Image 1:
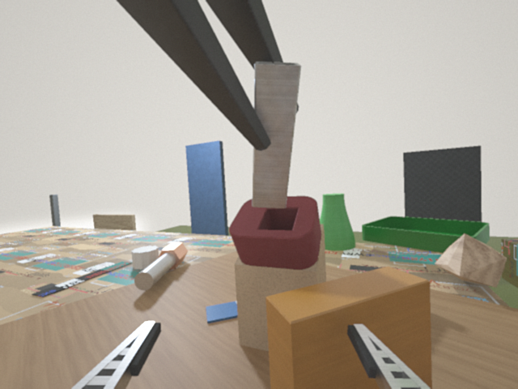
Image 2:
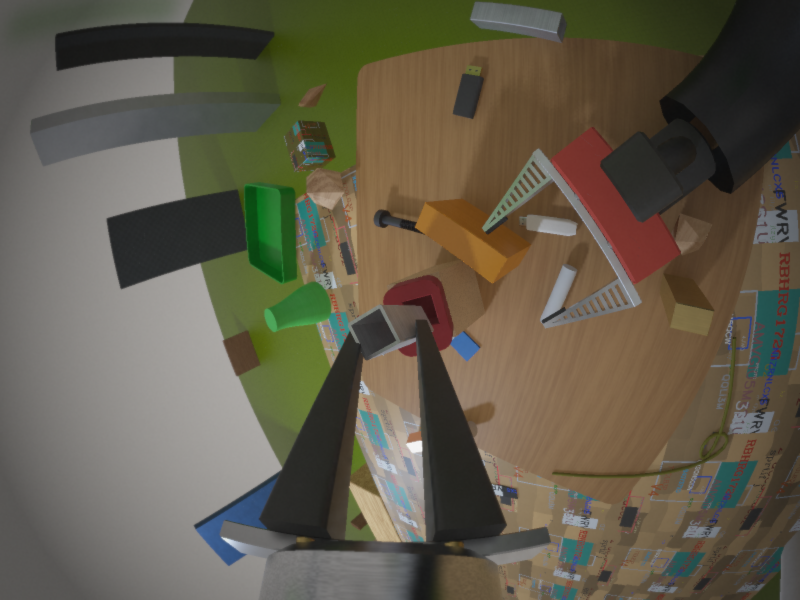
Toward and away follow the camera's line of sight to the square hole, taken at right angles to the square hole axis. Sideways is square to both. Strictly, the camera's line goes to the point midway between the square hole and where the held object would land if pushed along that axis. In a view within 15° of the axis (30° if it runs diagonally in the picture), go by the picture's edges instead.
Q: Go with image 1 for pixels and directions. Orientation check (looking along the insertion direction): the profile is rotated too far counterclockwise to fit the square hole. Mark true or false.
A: True
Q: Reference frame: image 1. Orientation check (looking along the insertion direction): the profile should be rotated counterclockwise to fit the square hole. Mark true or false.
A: False
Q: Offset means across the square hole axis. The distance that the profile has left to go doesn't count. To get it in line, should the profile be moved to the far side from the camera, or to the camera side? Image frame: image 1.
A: To the camera side, 5 mm.
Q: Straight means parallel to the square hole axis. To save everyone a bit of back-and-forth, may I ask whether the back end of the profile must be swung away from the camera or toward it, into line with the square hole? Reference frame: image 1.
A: Away
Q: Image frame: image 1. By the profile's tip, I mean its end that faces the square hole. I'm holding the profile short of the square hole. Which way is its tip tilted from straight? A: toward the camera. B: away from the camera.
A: B
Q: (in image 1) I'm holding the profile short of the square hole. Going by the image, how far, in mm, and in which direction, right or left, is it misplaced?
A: 3 mm, left
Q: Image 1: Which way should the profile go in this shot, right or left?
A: It should go right.
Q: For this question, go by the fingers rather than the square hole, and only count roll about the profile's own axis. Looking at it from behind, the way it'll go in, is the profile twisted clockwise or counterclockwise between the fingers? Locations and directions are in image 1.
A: counterclockwise
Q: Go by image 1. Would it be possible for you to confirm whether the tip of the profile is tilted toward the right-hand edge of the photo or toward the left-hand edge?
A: It is tilted toward the left-hand edge.
